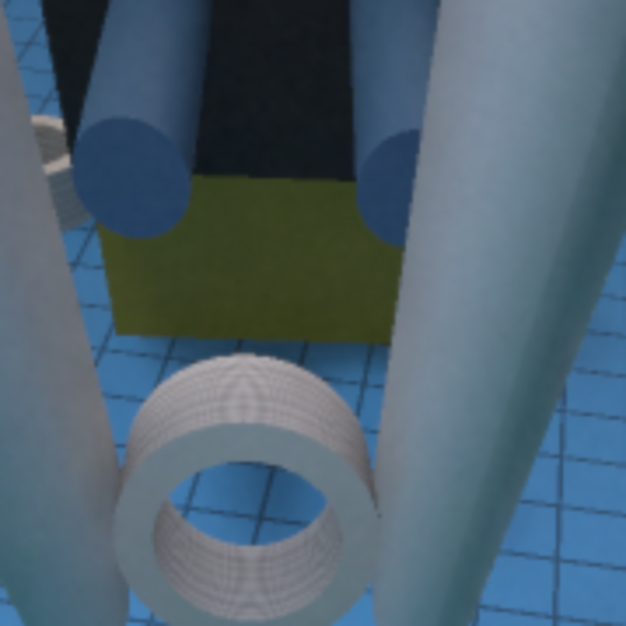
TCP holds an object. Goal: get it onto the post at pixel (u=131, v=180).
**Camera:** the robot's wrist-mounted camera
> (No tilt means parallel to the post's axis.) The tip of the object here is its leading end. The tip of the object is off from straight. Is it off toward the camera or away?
away
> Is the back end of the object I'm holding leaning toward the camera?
Yes.
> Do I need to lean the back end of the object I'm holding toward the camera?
No.
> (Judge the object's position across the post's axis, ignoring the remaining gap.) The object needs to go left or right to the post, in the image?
Left
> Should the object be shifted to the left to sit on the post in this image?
Yes
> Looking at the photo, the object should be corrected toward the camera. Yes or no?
Yes
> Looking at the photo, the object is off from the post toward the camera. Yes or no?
No
